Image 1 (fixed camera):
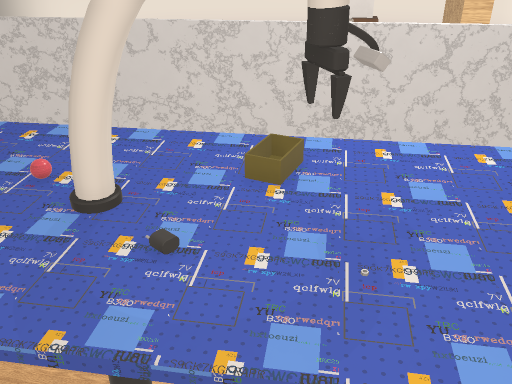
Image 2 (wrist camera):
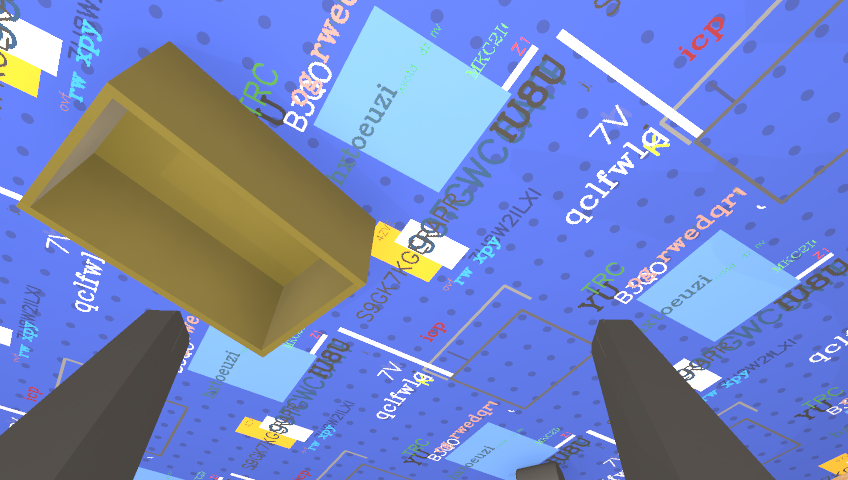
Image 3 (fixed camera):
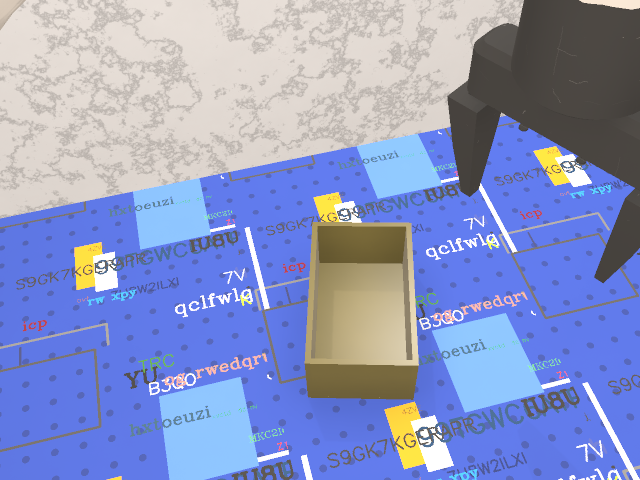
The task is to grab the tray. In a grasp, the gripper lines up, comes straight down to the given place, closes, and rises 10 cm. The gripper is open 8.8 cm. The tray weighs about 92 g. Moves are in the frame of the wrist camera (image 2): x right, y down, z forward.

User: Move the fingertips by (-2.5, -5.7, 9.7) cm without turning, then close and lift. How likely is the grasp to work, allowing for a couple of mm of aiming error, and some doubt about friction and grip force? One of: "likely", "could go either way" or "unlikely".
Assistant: unlikely

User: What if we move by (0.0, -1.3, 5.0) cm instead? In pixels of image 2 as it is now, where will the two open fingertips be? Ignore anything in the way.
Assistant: (261, 256) and (540, 262)

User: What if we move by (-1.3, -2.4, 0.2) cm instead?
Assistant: (131, 210) and (533, 219)

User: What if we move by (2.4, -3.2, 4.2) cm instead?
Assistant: (334, 192) and (629, 198)

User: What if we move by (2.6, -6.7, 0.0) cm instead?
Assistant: (306, 10) and (716, 19)

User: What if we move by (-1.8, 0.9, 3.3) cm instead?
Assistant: (175, 337) and (489, 344)

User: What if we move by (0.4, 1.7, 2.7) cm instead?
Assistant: (247, 372) and (575, 379)

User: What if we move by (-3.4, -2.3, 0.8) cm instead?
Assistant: (53, 218) and (435, 226)

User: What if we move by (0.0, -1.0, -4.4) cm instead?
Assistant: (17, 304) and (714, 318)
